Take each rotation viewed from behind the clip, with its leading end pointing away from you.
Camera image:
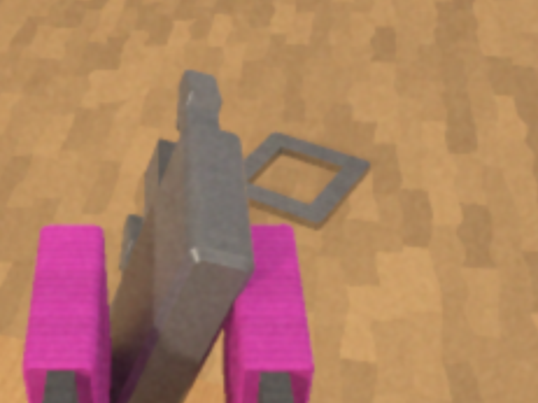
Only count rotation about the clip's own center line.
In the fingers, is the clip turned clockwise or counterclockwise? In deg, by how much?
Clockwise, 18°
